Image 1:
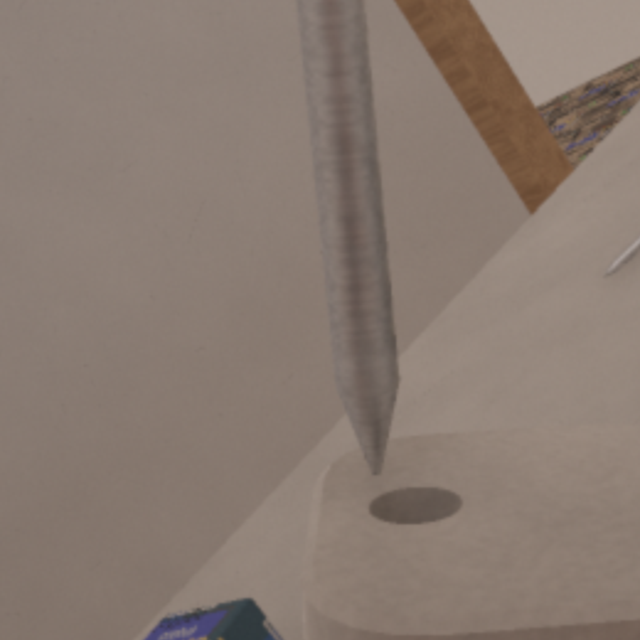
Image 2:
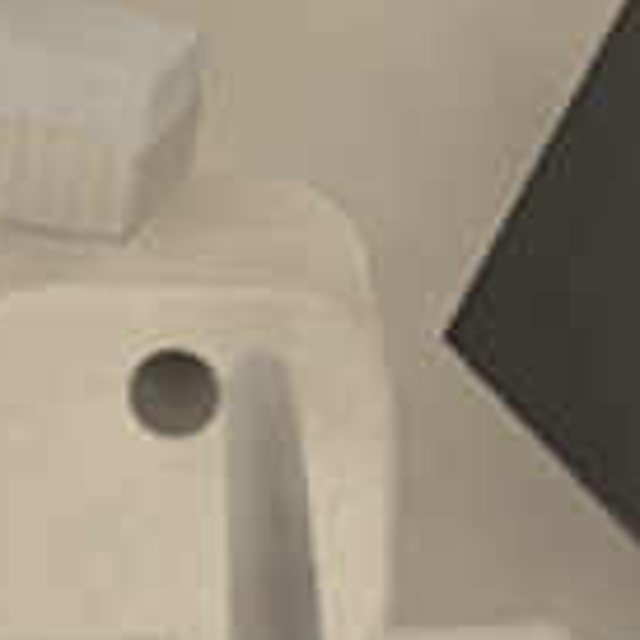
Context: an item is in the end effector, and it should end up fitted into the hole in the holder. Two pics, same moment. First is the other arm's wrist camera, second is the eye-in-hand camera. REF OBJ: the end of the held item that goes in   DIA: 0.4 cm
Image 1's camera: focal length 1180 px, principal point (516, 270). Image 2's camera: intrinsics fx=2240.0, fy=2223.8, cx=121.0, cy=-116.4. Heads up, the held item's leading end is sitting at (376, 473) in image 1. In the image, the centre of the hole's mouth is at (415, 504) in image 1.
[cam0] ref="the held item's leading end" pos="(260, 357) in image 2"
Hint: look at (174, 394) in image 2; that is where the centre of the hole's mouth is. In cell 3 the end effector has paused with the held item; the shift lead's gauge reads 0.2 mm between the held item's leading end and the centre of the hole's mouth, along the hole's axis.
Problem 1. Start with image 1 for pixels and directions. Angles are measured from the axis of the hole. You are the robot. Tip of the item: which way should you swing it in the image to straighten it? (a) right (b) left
b
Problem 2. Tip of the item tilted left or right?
Right
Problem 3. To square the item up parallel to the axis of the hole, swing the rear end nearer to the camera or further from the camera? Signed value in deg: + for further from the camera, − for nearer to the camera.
0
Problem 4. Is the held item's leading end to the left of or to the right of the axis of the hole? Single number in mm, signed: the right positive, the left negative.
-2.3
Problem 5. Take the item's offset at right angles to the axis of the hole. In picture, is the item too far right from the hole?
No
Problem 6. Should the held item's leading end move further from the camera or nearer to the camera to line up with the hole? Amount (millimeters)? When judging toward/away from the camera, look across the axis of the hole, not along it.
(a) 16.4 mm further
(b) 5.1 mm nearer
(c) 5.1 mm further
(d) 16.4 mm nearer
b
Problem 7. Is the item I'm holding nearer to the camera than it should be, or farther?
It's farther than it should be.
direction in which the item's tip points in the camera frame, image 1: [0.07, 0.98, 0.20]
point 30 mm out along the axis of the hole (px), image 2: (156, 609)
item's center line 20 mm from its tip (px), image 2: (265, 468)
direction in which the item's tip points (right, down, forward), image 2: [0.05, -0.07, 1.00]
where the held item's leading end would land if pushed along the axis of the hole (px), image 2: (260, 356)
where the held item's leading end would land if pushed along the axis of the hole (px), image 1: (376, 476)
